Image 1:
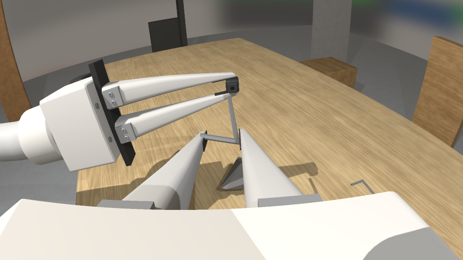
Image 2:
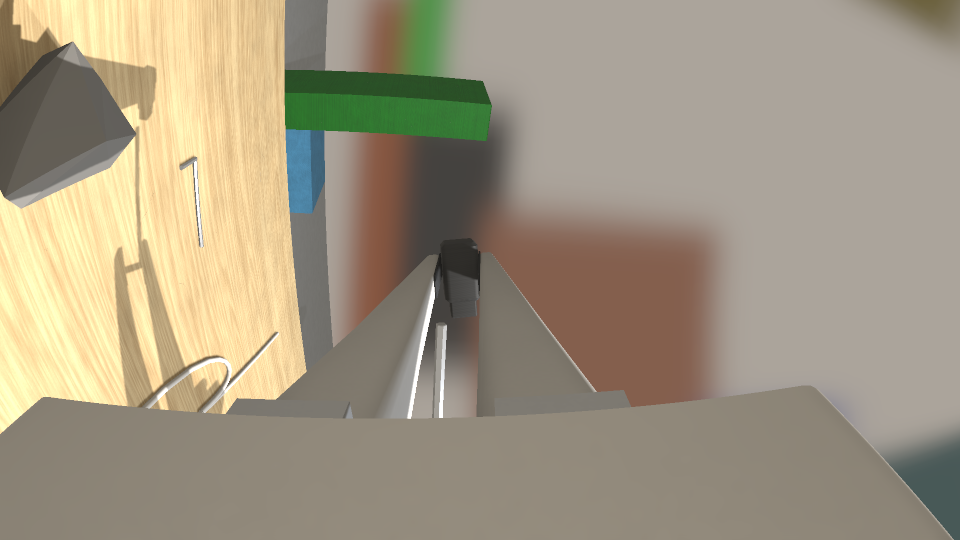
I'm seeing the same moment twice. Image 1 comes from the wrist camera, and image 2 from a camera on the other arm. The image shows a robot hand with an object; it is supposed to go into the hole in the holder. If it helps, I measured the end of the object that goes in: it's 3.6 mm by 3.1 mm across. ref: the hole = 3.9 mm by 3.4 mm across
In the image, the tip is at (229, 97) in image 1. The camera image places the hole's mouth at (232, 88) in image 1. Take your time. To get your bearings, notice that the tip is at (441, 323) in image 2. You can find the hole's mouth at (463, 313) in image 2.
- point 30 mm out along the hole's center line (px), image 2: (470, 396)
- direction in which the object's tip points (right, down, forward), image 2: [0.07, -0.96, -0.25]
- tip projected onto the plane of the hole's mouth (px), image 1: (229, 96)
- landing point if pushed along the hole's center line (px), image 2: (441, 318)

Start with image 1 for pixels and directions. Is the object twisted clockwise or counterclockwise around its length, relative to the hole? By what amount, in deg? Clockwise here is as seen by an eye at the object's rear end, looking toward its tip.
Can't tell exactly from this view: probably between 62° clockwise and 6° clockwise. I'd look again from closer, or from another side.

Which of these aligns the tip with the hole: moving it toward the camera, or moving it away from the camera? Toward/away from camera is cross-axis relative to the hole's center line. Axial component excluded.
toward
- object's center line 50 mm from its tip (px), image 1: (234, 127)
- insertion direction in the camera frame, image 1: [0.00, -0.42, 0.91]
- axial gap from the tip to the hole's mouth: 0.18 cm

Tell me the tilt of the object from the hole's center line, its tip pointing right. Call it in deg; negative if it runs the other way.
-5

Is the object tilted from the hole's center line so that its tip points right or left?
left
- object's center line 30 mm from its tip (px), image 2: (437, 404)

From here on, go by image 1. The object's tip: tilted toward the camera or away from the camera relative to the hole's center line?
toward

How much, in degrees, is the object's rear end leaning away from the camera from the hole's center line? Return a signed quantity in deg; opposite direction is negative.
7
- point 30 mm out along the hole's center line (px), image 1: (232, 99)
